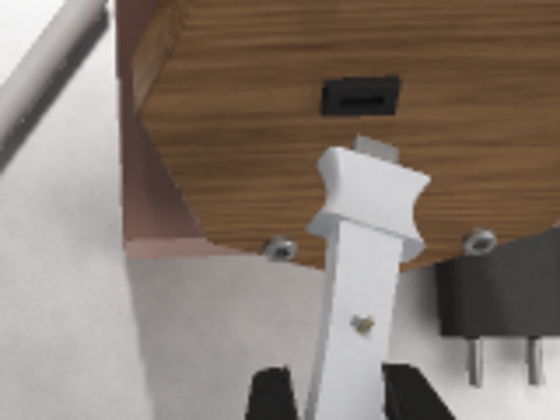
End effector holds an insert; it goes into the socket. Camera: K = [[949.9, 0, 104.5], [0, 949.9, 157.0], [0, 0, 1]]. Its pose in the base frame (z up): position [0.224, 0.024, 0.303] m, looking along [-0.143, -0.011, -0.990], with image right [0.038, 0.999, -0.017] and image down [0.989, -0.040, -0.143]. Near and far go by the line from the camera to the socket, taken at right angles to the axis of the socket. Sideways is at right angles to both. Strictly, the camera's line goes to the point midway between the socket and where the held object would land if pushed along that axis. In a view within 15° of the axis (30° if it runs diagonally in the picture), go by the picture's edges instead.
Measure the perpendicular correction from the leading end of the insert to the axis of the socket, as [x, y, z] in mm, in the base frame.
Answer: [0.8, 0.6, -1.0]
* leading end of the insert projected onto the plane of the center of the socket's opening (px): [359, 96]
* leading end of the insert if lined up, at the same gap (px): [378, 150]
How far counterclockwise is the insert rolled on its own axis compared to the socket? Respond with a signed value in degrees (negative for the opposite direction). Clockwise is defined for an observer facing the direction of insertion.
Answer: -15
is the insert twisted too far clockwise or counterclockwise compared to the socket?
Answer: clockwise
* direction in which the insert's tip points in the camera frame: [0.25, -0.80, 0.55]
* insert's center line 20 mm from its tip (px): [362, 254]
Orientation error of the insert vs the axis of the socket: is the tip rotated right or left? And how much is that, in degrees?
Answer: right, 20°
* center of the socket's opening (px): [361, 102]
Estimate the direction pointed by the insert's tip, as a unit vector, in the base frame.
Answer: [-0.86, 0.28, -0.43]
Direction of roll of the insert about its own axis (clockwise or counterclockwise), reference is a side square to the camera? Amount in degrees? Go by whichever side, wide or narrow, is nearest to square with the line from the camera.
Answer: clockwise, 20°
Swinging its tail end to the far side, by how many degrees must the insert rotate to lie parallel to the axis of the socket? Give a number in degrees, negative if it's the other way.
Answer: -6
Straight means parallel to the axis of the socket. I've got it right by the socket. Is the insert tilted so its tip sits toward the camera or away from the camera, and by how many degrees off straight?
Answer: Tip toward the camera, 6°
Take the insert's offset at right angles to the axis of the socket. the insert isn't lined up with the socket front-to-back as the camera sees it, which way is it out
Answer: forward, toward the camera
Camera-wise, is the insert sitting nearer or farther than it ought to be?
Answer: nearer
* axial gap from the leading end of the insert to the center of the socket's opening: 12 mm
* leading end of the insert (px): [376, 143]
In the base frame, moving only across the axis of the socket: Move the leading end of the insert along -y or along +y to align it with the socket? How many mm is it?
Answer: +y, 1 mm
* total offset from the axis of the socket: 1 mm
